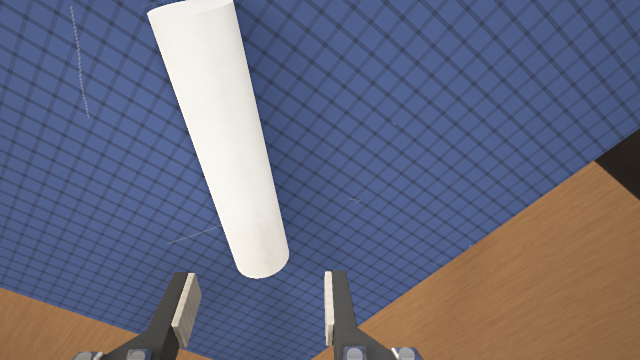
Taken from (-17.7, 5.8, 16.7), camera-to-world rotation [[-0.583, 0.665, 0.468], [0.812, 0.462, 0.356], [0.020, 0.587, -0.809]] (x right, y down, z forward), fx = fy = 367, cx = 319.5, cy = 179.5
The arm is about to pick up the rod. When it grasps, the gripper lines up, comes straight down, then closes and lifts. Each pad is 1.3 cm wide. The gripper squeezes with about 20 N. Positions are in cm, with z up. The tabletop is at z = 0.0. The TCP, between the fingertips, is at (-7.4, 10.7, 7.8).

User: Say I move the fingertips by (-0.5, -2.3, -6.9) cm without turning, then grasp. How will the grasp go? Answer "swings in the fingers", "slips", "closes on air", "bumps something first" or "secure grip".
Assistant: secure grip

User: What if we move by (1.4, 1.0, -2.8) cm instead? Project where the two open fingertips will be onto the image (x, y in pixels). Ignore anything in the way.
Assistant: (220, 259) and (322, 259)

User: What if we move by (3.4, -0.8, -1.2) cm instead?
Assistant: (155, 297) and (263, 296)

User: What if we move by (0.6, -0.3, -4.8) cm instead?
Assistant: (212, 207) and (309, 207)
